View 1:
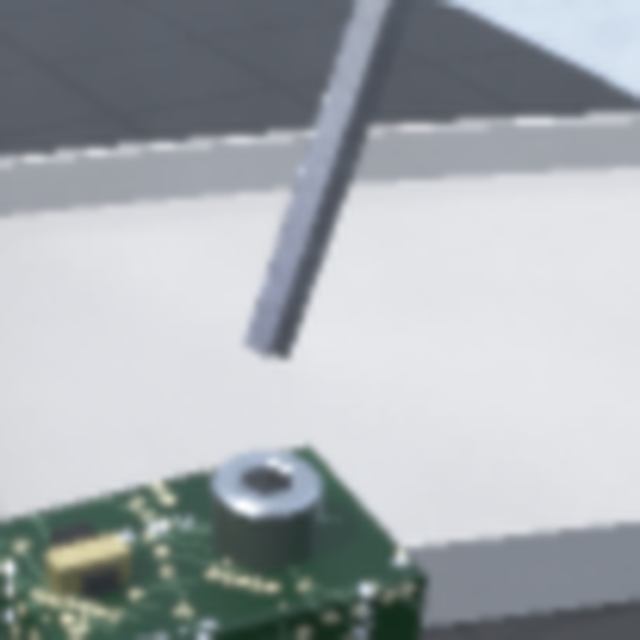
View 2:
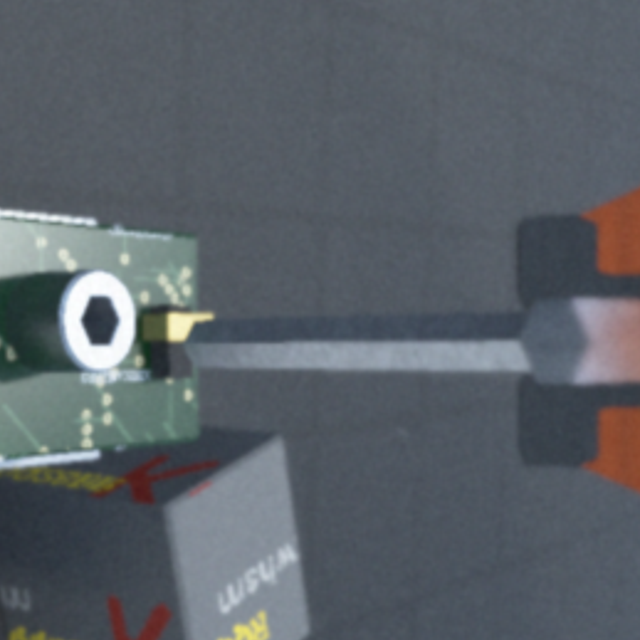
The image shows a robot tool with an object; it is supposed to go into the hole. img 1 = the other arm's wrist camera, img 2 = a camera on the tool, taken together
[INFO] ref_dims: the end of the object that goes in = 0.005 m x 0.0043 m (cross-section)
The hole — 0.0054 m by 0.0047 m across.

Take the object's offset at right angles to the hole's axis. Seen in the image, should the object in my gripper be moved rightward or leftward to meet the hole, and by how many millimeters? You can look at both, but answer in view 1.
Rightward, 0.7 mm
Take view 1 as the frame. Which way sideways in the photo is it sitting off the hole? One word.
left
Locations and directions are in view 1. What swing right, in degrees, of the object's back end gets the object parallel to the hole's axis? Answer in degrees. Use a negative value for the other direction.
-14
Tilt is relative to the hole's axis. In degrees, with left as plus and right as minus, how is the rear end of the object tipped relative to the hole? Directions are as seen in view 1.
-14°
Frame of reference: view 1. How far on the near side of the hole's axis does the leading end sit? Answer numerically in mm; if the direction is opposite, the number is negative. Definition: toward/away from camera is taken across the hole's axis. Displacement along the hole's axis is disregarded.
-2.2
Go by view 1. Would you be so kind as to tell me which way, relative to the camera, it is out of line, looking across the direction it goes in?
Away from the camera
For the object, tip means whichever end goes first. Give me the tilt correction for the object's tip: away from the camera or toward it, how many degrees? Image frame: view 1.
Away from the camera, 9°
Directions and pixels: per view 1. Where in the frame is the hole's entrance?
x=266, y=478
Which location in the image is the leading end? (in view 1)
x=266, y=348
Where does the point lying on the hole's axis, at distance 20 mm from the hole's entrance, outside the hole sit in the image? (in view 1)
x=277, y=287
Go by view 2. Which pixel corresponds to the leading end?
x=203, y=343
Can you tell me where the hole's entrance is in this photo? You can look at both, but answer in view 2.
x=100, y=320
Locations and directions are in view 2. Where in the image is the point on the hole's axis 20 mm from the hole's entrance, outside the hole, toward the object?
x=274, y=316
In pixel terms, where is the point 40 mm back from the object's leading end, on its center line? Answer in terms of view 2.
x=524, y=341
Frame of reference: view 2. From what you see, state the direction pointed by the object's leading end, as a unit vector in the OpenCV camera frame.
[-0.77, 0.00, 0.64]
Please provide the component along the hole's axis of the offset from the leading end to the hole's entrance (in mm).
12.4 mm
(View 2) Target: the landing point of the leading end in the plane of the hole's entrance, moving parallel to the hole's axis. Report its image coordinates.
x=97, y=344
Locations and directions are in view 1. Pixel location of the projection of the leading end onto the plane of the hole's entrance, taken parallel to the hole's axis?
x=259, y=464
